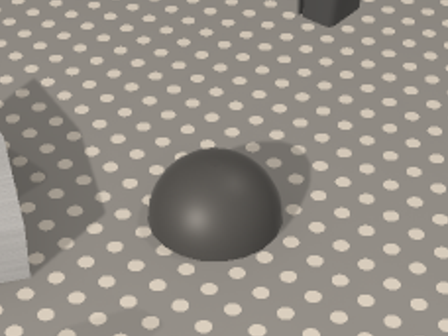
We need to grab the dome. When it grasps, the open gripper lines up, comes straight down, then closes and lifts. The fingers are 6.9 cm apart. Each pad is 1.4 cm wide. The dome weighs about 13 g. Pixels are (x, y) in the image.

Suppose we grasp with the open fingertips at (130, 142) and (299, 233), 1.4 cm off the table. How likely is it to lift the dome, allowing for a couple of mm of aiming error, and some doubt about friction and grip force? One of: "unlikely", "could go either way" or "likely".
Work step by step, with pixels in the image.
Way in: clear.
The fingers overlap it by 0.8 cm from their tips.
They meet a corner or a slope.
That's too steep for friction to hold.
Answer: unlikely
